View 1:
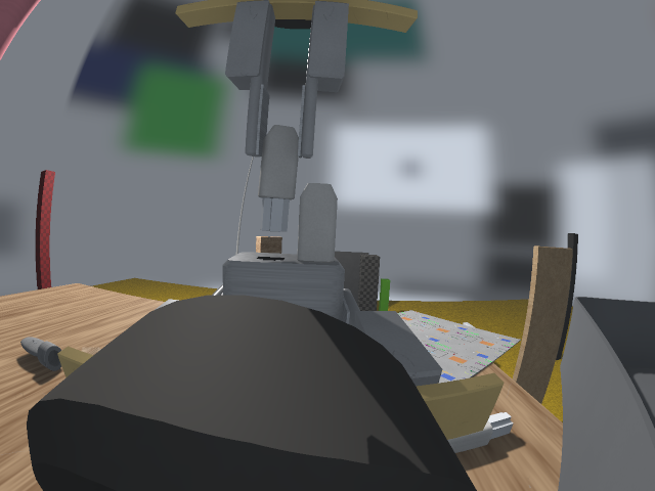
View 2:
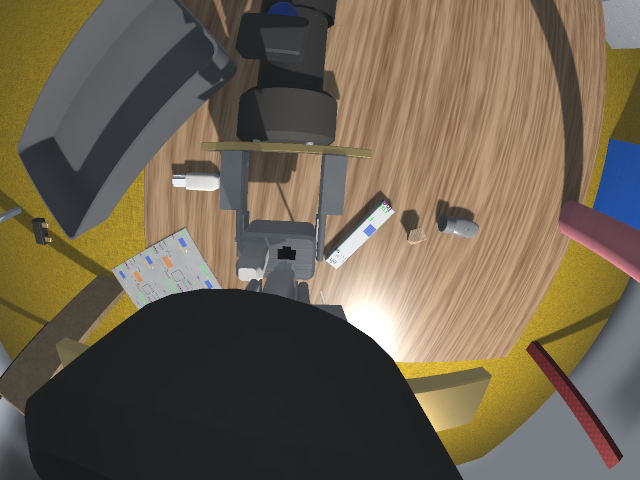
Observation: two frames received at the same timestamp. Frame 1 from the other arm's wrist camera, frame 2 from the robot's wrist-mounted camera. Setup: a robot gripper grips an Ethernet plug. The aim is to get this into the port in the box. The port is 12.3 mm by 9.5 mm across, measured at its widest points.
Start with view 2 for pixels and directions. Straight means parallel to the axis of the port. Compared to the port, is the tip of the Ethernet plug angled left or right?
Right.
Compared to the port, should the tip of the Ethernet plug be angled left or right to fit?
Left.
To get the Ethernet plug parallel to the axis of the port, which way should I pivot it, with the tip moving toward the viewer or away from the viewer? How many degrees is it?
Toward, 1 degree
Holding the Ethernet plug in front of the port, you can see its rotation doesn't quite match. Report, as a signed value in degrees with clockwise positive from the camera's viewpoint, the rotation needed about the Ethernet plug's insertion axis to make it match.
+18 degrees
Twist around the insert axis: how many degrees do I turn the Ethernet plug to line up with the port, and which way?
18°, clockwise
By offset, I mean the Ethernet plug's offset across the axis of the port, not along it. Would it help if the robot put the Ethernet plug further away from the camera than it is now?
No
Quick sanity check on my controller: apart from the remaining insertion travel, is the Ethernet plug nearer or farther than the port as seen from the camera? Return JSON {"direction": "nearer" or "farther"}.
{"direction": "farther"}
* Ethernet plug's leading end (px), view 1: [273, 230]
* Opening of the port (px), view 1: [270, 258]
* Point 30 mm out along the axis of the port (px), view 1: [273, 191]
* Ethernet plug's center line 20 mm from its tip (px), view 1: [276, 187]
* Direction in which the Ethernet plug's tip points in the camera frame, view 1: [-0.09, 0.99, 0.12]
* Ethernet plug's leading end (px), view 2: [285, 269]
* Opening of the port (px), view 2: [286, 254]
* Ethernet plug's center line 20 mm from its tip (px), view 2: [281, 283]
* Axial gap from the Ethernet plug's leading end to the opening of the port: 12.1 mm
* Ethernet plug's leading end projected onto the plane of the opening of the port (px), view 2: [286, 261]
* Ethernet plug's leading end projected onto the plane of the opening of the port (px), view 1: [272, 256]
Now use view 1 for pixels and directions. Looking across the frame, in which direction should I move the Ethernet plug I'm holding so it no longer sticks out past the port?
To the left.
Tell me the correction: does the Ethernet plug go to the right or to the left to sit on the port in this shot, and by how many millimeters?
To the left, 0.8 millimeters
